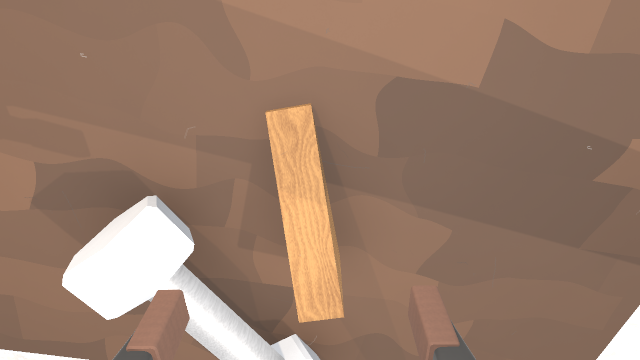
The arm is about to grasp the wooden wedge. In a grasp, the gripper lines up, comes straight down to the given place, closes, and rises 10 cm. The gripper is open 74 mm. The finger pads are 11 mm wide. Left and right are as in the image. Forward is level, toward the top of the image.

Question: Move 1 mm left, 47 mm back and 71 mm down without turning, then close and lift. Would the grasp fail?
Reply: No

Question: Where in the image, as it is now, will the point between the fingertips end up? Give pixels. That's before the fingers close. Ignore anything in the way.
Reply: (305, 269)

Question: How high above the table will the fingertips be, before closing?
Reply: 16 mm

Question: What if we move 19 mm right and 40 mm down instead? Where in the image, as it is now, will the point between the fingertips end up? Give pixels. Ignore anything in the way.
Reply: (346, 232)

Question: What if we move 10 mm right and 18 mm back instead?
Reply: (326, 339)
